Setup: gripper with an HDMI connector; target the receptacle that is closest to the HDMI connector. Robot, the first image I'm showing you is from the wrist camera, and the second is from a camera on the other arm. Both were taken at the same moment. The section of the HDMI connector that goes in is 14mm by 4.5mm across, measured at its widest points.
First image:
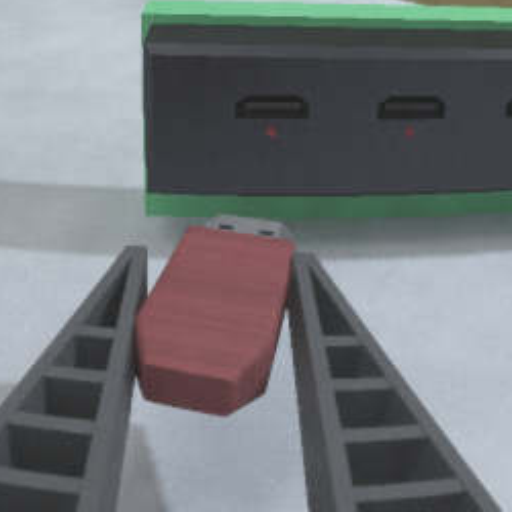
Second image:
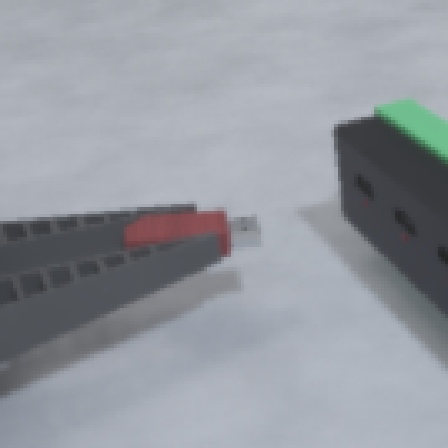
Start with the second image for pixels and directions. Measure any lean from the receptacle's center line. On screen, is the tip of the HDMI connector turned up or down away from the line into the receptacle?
down
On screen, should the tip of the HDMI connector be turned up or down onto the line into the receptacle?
up
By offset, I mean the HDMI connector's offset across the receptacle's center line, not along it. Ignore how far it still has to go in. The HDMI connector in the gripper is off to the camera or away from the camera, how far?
Away from the camera, 8.1 mm.
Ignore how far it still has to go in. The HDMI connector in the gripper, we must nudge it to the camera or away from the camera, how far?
To the camera, 8.1 mm.
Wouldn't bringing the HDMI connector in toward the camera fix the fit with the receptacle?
Yes
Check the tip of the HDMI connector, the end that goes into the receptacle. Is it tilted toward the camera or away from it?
Toward the camera
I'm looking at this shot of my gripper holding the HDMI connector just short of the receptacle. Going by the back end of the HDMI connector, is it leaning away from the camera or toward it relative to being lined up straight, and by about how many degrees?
Away from the camera, 9°
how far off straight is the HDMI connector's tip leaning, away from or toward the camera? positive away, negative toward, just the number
-9°
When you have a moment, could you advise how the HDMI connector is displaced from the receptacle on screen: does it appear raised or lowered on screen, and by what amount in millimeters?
Lowered, 4.4 mm
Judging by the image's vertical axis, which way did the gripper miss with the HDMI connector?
Down
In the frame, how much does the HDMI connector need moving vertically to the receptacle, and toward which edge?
4.4 mm, toward the top edge
